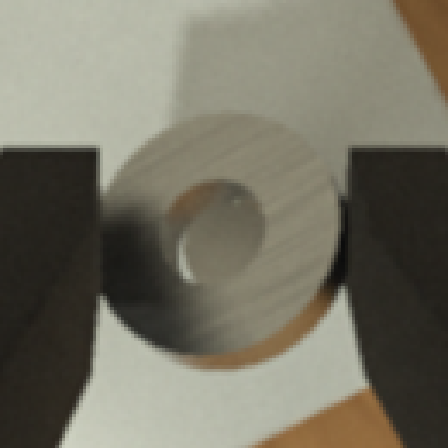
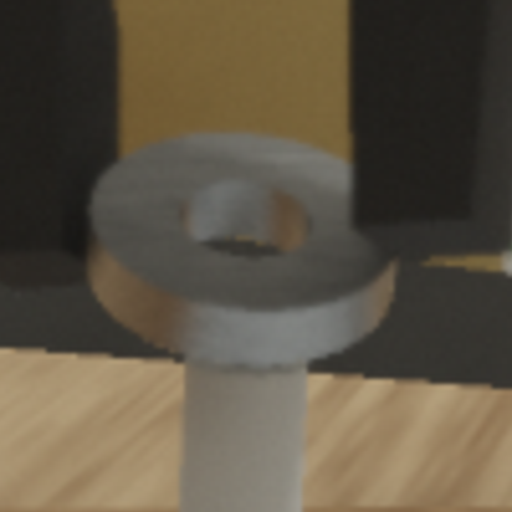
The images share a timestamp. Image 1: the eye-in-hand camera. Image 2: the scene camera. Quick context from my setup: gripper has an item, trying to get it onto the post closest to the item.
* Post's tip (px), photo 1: [230, 249]
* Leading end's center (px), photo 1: [229, 250]
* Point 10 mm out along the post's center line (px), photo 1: [214, 257]
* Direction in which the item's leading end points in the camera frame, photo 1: [0.32, 0.34, 0.88]
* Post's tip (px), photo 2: [246, 362]
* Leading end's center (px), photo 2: [239, 274]
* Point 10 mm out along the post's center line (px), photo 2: [252, 215]
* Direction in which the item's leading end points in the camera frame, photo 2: [-0.10, 0.84, 0.54]
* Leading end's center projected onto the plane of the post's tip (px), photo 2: [235, 362]
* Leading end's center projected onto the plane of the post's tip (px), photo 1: [238, 245]
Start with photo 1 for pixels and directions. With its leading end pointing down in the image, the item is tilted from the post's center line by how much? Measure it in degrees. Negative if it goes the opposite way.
23
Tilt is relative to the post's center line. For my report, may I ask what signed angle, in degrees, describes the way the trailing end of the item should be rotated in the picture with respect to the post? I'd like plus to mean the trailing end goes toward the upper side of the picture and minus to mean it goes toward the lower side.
-23°
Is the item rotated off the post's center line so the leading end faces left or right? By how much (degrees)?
11° right
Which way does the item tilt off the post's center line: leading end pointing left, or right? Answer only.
Right
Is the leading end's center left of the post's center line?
No
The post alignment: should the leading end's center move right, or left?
Left
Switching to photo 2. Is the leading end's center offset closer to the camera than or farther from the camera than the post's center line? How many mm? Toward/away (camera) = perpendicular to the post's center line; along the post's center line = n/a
0.1 mm closer
